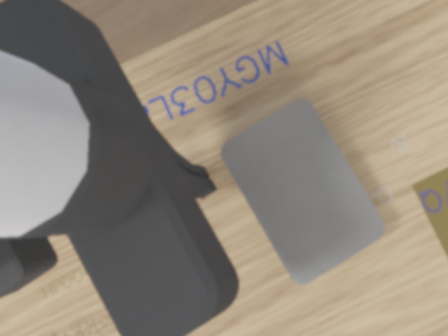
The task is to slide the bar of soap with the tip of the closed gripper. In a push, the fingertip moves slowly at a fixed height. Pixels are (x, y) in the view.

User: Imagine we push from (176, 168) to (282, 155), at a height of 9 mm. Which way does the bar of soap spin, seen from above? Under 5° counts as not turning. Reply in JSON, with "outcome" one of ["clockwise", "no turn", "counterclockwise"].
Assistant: {"outcome": "clockwise"}
